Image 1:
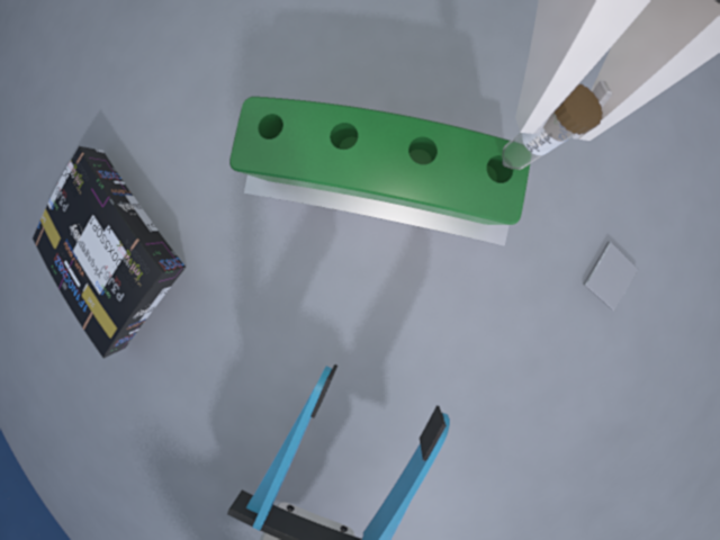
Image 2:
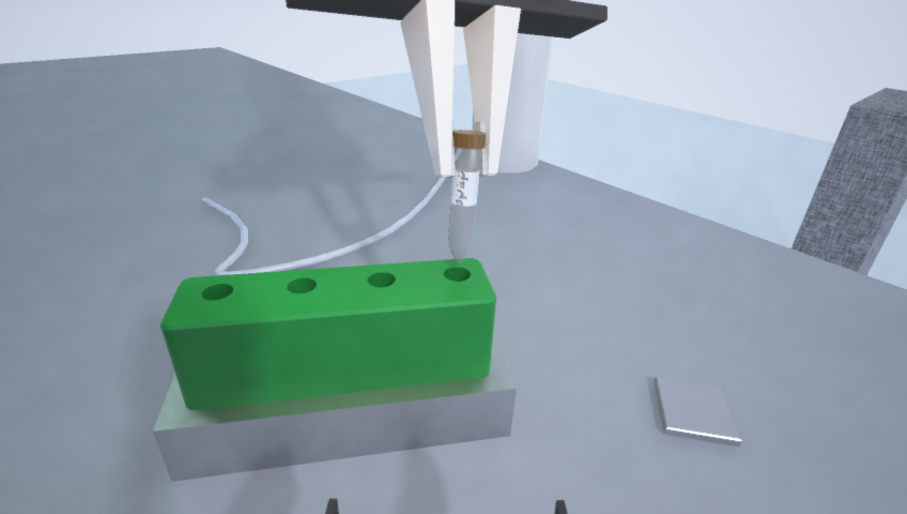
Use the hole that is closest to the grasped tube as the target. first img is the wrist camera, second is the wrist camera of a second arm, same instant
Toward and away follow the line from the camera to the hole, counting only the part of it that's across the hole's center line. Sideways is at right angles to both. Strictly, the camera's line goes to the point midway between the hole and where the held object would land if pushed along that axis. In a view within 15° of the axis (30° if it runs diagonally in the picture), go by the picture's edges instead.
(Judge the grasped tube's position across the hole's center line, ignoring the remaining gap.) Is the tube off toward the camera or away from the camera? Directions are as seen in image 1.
away from the camera
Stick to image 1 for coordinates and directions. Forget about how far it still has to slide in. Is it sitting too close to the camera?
No
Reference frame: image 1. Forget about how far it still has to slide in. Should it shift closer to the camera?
Yes
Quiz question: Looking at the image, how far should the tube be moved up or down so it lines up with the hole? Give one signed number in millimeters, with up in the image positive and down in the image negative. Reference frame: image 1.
-1.0 mm
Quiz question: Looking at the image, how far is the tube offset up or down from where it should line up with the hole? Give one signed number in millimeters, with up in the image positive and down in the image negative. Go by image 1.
+1.0 mm
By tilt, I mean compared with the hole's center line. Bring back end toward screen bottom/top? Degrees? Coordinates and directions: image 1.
Toward screen bottom, 4°
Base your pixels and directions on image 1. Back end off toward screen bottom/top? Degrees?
Toward screen top, 4°
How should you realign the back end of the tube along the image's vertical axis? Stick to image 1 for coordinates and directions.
Tilt it down
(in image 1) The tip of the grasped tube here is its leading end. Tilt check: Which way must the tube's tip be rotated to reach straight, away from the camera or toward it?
The tip must be rotated 9° away from the camera.
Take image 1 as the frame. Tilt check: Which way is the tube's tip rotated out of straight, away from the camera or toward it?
The tip is rotated 9° toward the camera.
